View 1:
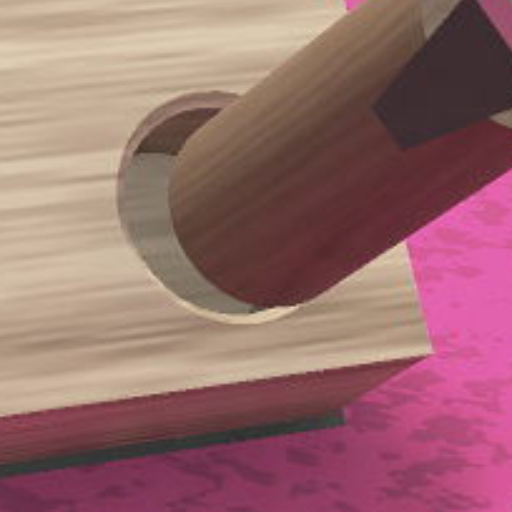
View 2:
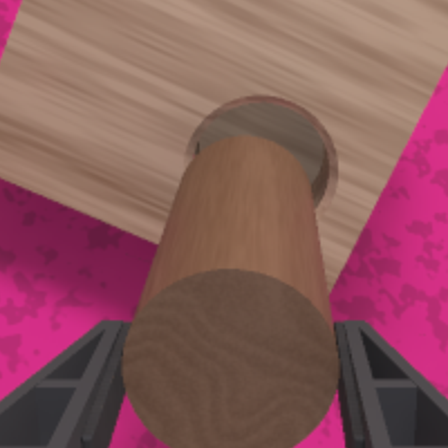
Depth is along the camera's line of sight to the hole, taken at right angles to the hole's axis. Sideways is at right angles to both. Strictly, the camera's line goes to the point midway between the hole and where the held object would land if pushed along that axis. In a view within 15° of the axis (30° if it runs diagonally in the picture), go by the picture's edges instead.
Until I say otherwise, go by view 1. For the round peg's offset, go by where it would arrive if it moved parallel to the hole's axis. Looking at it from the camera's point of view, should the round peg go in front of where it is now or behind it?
behind
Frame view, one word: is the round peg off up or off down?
down
